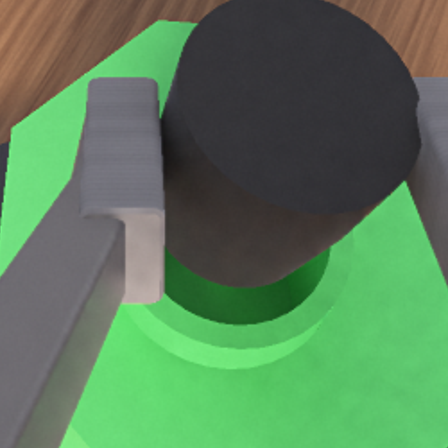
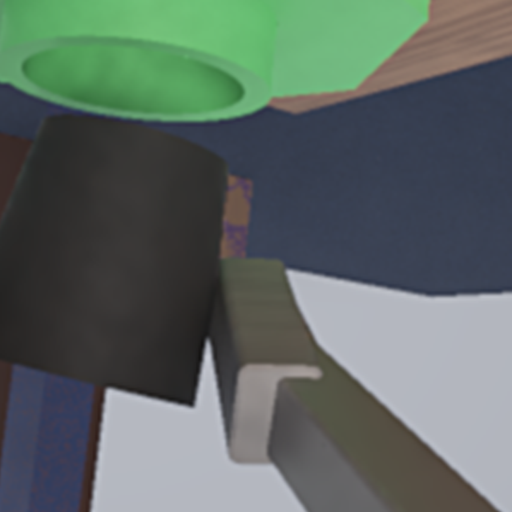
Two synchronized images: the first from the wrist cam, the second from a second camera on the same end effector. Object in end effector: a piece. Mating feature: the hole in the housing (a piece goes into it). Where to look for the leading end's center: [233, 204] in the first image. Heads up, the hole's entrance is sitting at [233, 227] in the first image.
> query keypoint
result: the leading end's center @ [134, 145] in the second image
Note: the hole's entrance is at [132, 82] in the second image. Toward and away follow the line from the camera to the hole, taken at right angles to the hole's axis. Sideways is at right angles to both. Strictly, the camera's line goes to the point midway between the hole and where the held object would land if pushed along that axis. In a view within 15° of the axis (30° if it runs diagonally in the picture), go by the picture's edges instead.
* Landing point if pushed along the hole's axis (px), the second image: [142, 83]
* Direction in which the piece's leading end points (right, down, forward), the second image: [0.25, -0.96, 0.16]
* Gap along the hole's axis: 9.7 mm

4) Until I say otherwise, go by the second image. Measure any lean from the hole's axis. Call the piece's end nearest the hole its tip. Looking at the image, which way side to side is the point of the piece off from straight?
Right

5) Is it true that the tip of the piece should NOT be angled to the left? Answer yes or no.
no
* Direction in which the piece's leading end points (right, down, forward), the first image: [-0.19, 0.56, 0.81]

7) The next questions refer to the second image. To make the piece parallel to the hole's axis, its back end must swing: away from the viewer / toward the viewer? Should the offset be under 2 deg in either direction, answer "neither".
neither
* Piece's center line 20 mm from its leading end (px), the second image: [102, 275]
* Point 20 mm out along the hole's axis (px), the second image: [117, 212]
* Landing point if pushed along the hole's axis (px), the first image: [224, 227]
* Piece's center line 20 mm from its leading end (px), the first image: [268, 147]
